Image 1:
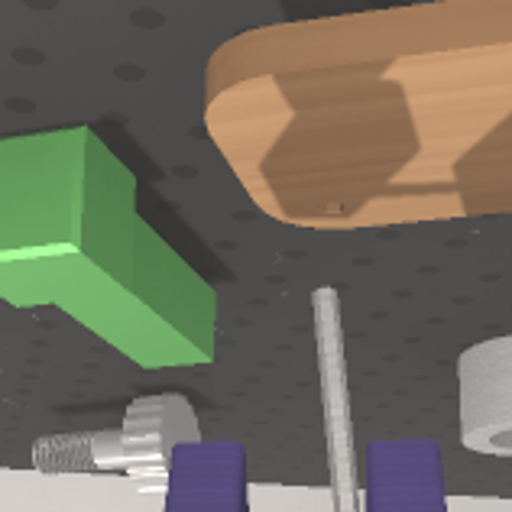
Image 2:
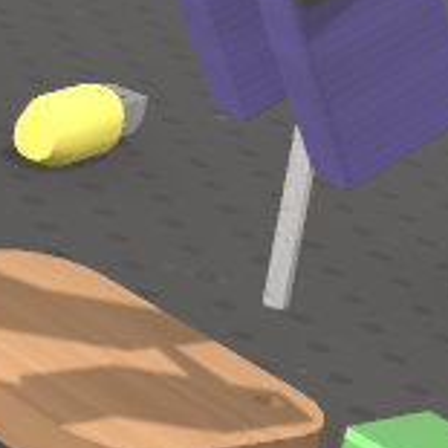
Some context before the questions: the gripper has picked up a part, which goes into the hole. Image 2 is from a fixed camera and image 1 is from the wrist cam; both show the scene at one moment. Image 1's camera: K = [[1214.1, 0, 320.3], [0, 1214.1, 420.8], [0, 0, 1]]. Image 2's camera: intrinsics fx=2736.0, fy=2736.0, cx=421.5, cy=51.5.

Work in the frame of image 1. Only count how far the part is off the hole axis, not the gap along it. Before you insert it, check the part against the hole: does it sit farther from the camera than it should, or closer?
Closer
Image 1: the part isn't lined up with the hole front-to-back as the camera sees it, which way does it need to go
back, away from the camera
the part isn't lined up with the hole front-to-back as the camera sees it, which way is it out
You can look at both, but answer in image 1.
forward, toward the camera
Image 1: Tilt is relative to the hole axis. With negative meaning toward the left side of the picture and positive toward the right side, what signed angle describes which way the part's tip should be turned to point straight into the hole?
+5°
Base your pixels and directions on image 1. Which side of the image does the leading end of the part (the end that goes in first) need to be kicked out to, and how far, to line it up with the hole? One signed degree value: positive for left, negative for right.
-5°
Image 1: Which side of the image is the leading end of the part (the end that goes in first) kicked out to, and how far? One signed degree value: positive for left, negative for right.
5°
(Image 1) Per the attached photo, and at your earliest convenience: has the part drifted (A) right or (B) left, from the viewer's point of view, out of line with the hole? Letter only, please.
B
